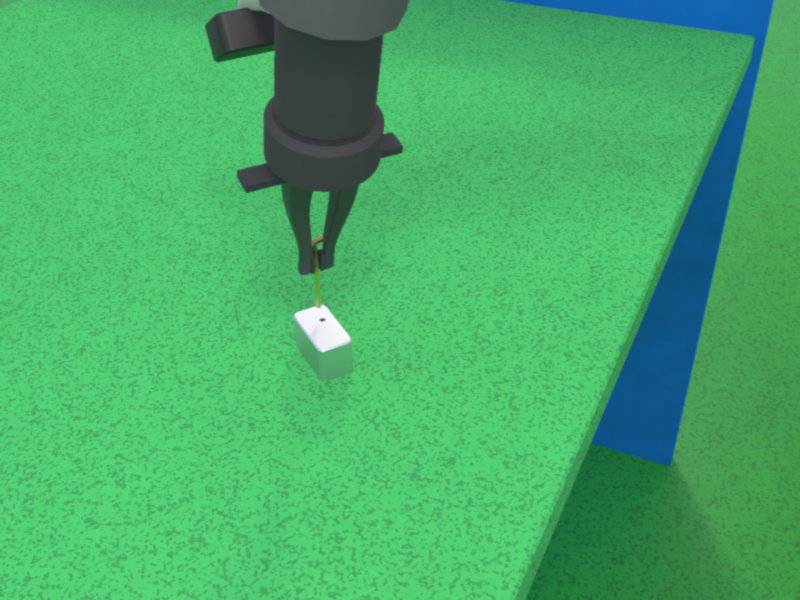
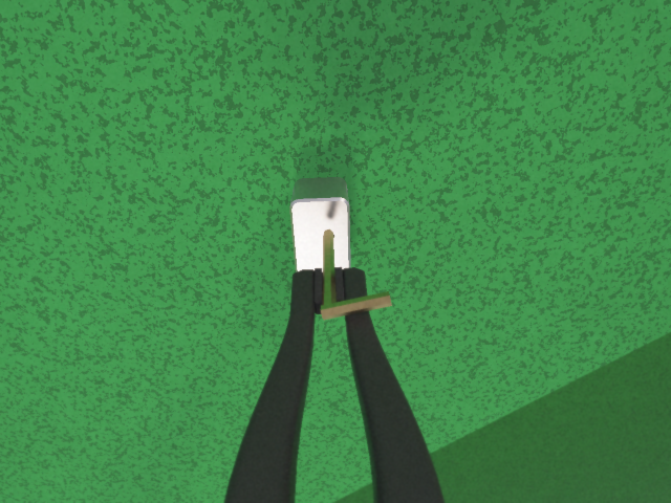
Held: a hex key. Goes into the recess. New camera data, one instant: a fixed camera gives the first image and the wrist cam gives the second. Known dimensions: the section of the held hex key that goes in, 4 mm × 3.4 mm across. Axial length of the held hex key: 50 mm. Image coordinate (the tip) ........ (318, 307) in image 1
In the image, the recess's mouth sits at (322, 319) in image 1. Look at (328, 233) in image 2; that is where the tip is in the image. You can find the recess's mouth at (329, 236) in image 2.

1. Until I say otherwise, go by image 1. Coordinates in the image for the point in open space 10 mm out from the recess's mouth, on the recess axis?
(321, 306)
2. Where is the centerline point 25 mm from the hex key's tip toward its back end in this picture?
(316, 274)
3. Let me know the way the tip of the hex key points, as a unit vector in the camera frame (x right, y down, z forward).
[0.01, 0.81, 0.59]
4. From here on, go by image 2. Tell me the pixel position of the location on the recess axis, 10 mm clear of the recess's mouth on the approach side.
(329, 248)
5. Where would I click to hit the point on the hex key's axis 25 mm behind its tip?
(328, 267)
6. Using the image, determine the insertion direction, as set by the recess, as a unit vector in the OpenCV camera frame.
[-0.02, -0.48, 0.88]
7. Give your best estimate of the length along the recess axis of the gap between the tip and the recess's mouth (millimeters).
6.9 mm
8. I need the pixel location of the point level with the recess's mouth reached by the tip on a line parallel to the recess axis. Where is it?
(328, 225)
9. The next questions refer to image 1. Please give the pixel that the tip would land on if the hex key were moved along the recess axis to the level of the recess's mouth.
(319, 315)
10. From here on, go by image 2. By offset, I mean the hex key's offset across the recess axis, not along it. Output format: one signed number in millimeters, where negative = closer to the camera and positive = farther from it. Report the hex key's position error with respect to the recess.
-4.7
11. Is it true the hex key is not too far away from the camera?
Yes
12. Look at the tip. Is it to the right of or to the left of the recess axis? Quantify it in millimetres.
left, 0.3 mm
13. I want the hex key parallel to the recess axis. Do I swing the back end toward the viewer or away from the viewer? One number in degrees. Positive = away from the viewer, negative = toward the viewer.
0
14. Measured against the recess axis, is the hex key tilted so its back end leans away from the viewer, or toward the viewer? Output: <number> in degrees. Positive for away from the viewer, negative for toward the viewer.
0
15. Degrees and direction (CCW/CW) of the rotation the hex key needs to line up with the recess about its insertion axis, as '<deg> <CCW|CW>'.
12 CW
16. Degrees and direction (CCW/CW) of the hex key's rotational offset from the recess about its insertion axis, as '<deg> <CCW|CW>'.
12 CCW
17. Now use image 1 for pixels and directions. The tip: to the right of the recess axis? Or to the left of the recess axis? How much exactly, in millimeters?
left, 1.9 mm
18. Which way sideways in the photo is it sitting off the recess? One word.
left
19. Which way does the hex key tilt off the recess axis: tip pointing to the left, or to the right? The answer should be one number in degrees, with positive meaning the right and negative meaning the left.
0
